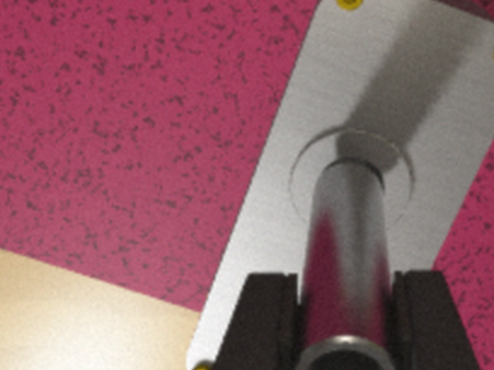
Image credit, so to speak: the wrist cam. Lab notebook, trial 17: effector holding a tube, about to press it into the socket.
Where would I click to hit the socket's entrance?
(351, 187)
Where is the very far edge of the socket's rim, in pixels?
(351, 217)
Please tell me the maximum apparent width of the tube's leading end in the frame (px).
69 px
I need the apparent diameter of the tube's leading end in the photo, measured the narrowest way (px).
62 px
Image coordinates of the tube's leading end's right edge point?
(382, 194)
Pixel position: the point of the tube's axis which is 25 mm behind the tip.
(346, 259)
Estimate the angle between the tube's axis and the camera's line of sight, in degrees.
27°
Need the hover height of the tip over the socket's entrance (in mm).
6.7 mm
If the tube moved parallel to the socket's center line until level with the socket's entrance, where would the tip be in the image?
(347, 180)
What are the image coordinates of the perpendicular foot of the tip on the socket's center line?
(351, 202)
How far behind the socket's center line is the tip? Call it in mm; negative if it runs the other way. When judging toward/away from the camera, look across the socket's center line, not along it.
-1.8
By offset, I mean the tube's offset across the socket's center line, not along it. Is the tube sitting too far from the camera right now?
No
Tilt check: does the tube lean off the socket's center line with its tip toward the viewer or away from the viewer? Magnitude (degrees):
Away, 1°
